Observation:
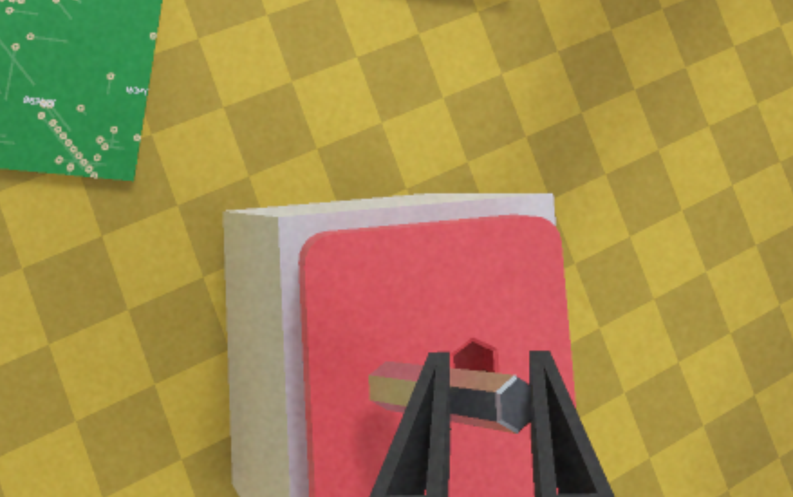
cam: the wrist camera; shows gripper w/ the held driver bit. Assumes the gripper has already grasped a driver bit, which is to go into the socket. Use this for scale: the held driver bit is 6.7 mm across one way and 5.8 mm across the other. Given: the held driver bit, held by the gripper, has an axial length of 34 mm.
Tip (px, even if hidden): x=385, y=385
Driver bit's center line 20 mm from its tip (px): x=458, y=395
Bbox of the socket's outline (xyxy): [454, 343, 495, 390]
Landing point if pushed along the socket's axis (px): x=377, y=376
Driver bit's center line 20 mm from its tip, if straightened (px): x=410, y=412
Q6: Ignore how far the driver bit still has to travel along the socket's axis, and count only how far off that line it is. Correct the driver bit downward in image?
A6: No
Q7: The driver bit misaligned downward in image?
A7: Yes
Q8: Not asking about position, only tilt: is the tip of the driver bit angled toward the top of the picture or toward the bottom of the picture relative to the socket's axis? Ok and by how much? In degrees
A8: 4 degrees down
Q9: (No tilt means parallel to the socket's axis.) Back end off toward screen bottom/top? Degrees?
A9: Toward screen top, 4°
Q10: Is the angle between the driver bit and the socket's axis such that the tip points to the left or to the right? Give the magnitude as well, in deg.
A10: 19 degrees left
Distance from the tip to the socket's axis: 15.3 mm
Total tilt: 20 degrees
